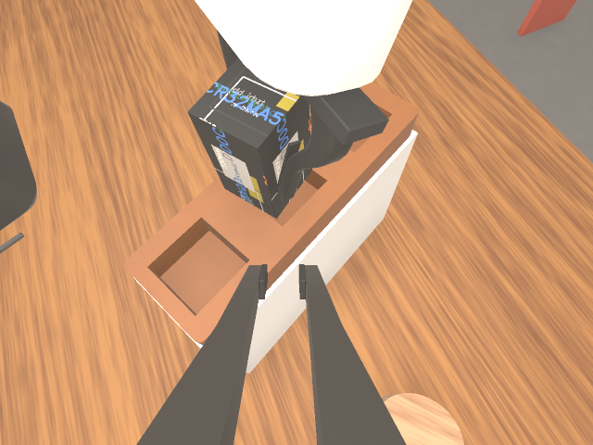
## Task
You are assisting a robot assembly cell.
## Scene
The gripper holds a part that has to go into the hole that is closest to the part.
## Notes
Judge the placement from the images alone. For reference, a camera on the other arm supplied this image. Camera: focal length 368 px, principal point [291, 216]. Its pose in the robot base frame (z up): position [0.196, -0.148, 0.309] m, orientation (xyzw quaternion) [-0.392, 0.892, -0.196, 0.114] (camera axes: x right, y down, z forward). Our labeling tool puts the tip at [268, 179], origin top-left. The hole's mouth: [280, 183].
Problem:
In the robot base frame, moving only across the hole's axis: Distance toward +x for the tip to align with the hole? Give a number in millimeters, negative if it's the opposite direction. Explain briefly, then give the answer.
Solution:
Move to the right ≈ 5.5 mm, along [-0.54, -0.84, 0.00]
Move away from the viewer ≈ 1.9 mm, along [0.84, -0.54, 0.00]
x: 5.5 × -0.54 + 1.9 × 0.84 = -1.4 mm
=> -1.4
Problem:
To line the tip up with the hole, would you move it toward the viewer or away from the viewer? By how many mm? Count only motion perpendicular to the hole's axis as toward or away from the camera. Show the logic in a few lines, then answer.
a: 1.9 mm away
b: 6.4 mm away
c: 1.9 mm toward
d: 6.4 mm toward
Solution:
Tip at [268, 179], hole at [280, 183]
Gap along the axis ≈ 9.2 mm
Pushed straight in, it lands at [270, 188]
Its miss has a component of 3.1 px toward the viewer
Scale that way ≈ 1.64 px/mm
Offset = 3.1 / 1.64 = 1.9 mm
=> a
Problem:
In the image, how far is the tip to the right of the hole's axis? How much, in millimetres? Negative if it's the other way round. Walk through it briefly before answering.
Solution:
Tip at [268, 179], hole at [280, 183]
Gap along the axis ≈ 9.2 mm
Pushed straight in, it lands at [270, 188]
Its miss has a component of 10.6 px to the left
Scale that way ≈ 1.91 px/mm
Offset = 10.6 / 1.91 = 5.5 mm
=> -5.5
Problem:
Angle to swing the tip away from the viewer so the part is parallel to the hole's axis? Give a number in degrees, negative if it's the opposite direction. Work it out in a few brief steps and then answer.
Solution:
If it were straight, the part would be seen about 32° from end-on
It's seen about 32° from end-on
Its upper end leans 32 - 32 = 0°
=> 0
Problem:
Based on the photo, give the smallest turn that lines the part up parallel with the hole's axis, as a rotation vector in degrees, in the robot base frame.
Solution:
[2, 0, 0]
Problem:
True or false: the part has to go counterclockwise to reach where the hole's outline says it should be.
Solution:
False.
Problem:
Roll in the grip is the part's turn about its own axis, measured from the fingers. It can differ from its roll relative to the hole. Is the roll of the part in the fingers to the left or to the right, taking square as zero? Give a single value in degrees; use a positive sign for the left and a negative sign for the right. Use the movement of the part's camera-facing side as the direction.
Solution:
-26
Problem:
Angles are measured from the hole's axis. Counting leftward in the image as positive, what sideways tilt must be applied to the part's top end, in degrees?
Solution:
-2°
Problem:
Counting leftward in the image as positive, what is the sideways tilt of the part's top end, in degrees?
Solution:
2°
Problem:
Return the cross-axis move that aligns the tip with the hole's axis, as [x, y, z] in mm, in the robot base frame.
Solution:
[-1.4, -5.7, 0.0]
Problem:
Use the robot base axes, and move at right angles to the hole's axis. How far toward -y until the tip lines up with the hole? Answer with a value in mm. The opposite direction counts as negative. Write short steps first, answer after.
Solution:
Move to the right ≈ 5.5 mm, along [-0.54, -0.84, 0.00]
Move away from the viewer ≈ 1.9 mm, along [0.84, -0.54, 0.00]
y: 5.5 × -0.84 + 1.9 × -0.54 = -5.6 mm
=> +5.6
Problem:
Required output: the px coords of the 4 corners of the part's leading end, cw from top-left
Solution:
[261, 143], [312, 170], [276, 218], [224, 188]
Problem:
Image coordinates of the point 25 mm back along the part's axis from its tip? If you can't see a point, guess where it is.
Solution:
[261, 149]
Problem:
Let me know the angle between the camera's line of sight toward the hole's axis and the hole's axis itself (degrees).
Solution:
32°
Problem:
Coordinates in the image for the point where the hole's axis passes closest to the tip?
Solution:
[279, 174]
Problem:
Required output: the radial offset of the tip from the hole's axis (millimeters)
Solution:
5.8 mm
